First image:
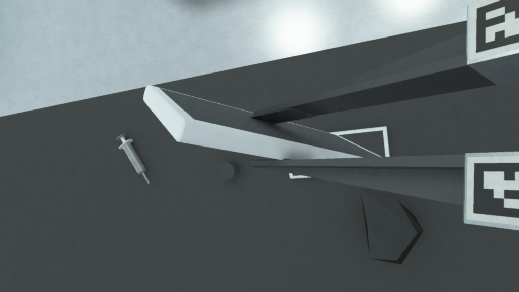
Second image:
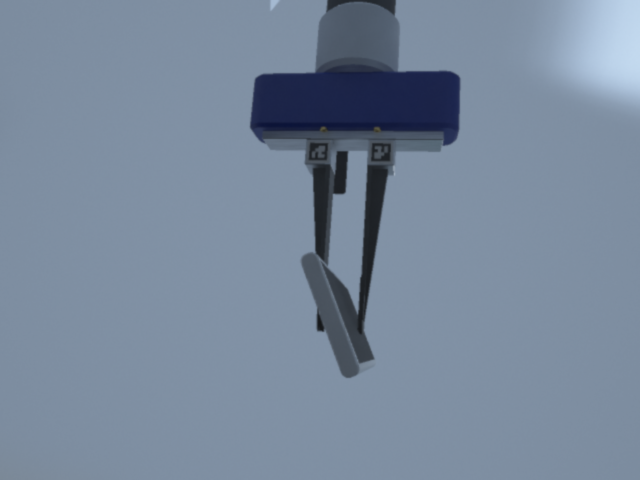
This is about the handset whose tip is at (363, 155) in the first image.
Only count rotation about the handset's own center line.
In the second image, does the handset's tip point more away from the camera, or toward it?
Toward
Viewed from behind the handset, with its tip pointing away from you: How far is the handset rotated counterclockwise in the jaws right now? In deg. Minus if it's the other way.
-24
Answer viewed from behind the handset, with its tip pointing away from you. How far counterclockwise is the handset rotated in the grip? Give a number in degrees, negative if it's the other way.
-24
